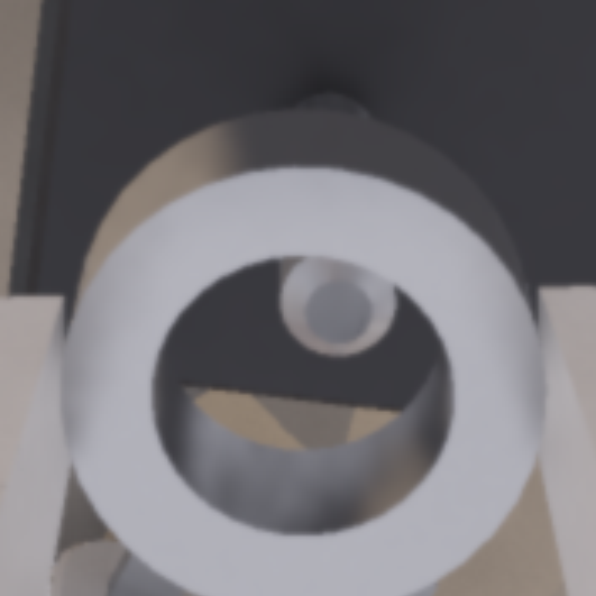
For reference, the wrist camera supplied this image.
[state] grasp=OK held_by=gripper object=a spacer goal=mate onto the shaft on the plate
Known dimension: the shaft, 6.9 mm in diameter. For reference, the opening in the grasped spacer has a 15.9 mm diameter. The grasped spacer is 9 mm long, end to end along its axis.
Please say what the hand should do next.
It's lined up and straight, so guide it straight on.
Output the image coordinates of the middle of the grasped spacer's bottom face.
[302, 320]
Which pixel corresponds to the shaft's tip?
[338, 312]
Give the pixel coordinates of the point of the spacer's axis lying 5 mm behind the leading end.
[302, 362]
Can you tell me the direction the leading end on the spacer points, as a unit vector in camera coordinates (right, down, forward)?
[0.01, -0.19, 0.98]
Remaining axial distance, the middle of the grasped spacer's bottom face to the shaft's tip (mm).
5.4 mm
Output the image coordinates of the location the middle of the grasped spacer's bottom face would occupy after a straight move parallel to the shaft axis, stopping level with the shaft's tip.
[302, 279]
